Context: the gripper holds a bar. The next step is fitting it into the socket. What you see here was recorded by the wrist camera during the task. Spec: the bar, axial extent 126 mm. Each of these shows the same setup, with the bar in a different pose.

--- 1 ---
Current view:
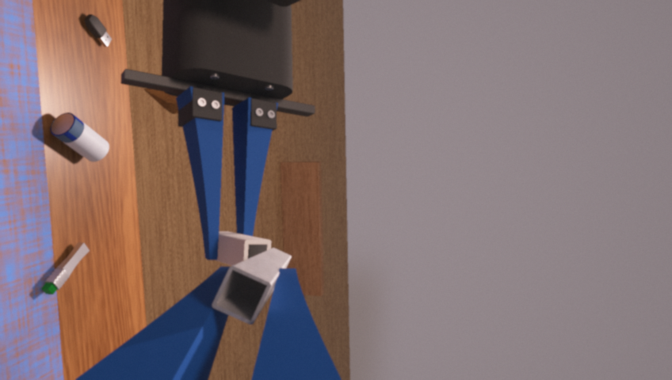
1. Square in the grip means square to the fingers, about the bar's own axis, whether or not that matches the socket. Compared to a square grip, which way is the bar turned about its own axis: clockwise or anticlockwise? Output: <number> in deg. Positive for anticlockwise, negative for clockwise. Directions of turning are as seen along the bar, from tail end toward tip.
-23
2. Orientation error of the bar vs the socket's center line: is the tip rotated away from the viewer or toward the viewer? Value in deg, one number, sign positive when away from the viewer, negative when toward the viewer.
33
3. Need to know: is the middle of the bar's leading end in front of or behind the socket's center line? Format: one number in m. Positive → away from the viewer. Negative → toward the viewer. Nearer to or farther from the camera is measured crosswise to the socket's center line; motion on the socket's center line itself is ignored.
-0.001
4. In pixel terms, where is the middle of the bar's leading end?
(277,261)

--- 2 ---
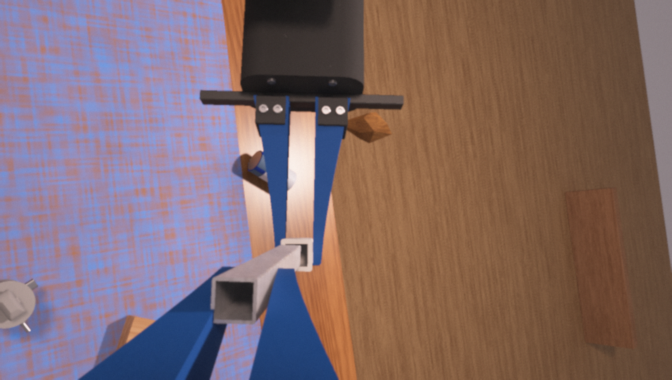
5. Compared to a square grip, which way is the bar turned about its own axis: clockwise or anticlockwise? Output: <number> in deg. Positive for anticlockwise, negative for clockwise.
0
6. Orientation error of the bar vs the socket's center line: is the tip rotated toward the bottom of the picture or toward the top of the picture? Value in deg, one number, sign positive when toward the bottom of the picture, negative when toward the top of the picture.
-2
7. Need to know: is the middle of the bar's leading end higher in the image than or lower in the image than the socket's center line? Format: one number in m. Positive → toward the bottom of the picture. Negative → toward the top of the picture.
0.000
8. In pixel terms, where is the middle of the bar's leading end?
(289,255)

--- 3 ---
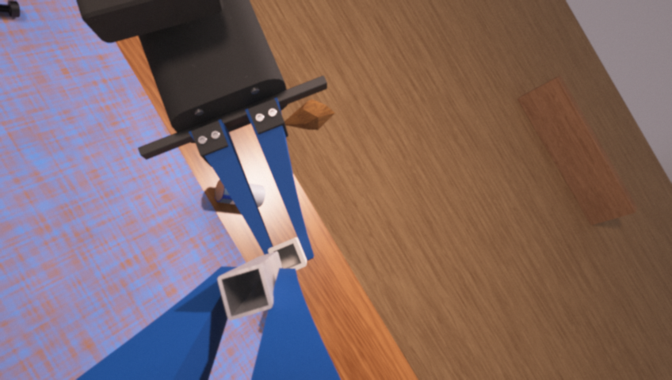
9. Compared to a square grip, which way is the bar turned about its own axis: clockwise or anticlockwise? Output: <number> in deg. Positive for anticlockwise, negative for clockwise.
18
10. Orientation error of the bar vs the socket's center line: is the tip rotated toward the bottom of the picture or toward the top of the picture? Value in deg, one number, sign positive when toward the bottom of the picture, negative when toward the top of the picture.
1
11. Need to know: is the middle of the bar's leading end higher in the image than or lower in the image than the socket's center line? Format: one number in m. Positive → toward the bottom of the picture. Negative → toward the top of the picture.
0.003
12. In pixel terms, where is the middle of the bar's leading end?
(270,264)

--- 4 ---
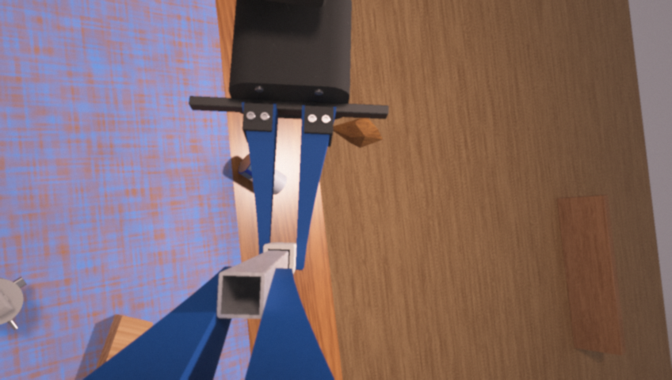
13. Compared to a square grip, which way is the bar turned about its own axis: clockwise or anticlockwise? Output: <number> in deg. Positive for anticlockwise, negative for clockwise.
0
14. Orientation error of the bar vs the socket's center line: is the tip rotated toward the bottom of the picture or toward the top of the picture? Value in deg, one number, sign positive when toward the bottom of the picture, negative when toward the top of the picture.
0
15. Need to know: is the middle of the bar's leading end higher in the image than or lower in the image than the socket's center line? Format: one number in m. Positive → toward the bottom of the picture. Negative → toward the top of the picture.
0.000
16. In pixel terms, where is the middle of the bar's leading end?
(277,261)

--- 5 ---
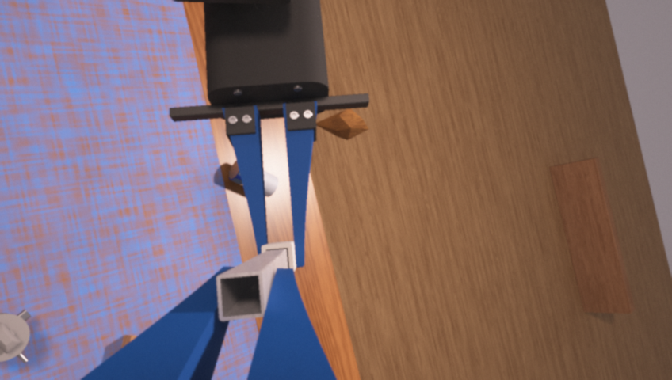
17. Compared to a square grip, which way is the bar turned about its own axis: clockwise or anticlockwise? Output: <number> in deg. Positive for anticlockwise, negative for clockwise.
7
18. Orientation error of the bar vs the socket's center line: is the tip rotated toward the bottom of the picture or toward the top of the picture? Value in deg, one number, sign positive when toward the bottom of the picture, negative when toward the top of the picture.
0
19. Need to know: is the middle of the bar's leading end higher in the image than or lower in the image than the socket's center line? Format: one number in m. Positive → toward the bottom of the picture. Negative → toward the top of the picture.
0.000
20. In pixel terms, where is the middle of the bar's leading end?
(276,260)

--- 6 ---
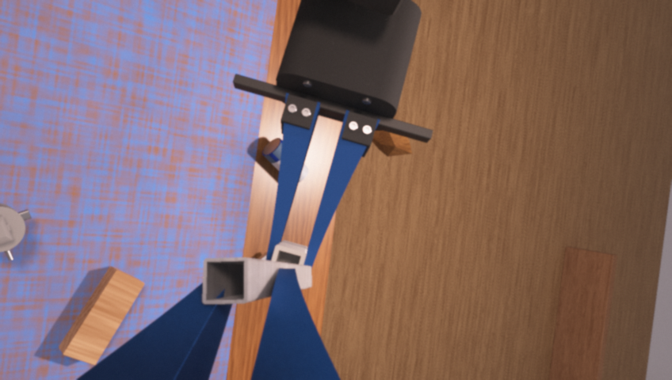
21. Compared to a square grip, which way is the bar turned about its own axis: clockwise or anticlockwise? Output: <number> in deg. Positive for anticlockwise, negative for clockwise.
3
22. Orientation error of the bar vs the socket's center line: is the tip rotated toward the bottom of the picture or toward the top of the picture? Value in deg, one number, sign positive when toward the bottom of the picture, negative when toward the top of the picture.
6
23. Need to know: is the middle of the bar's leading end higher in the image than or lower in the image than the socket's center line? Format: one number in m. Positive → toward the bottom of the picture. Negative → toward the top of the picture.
0.006
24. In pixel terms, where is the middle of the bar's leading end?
(301,276)
